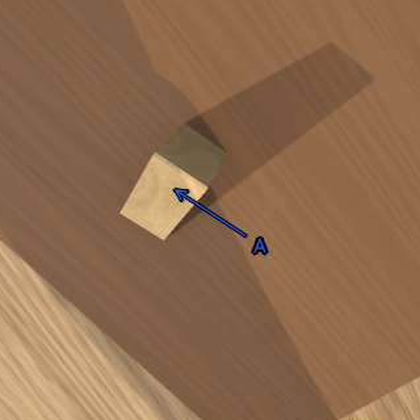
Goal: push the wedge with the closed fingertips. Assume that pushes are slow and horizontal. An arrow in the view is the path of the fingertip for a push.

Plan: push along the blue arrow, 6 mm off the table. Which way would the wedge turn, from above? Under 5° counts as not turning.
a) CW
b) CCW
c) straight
a
